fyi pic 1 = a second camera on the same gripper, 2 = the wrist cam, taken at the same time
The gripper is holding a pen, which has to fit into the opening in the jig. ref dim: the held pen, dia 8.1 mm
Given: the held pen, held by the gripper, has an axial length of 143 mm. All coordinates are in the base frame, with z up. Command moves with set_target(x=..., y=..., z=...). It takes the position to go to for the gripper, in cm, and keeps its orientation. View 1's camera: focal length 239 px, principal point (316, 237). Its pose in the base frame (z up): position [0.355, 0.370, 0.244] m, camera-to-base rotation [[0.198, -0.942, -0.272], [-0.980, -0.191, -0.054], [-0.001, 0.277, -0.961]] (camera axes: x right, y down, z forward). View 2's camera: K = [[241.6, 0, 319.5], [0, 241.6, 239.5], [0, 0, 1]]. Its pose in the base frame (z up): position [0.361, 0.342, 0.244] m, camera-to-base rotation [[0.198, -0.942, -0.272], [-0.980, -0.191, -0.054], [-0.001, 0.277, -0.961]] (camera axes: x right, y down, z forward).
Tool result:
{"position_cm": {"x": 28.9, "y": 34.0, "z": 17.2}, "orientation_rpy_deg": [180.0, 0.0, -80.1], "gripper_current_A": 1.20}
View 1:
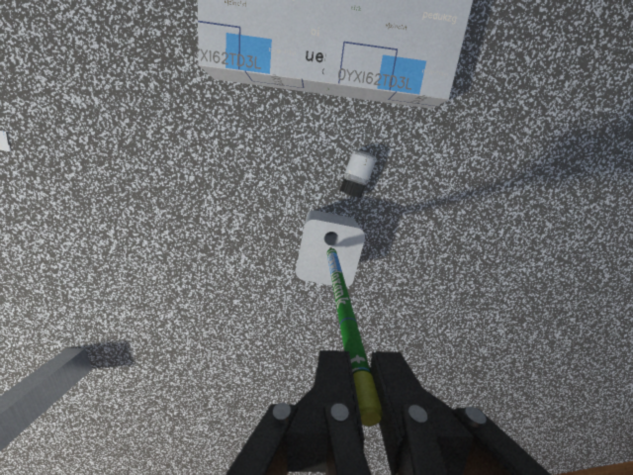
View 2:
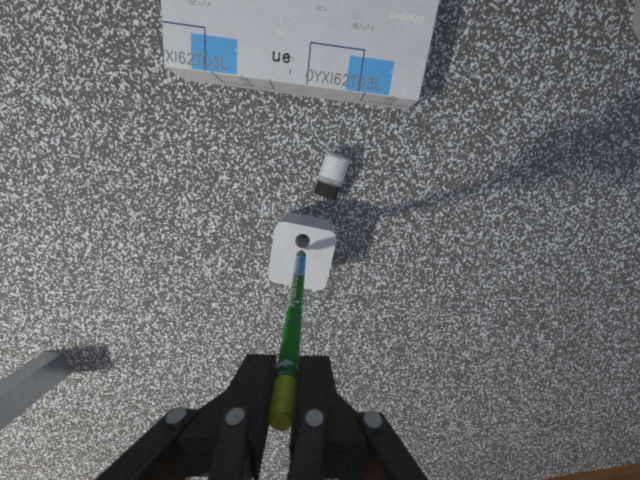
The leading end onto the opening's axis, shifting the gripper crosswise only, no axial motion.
set_target(x=29.6, y=34.1, z=17.2)
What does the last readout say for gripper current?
1.20 A
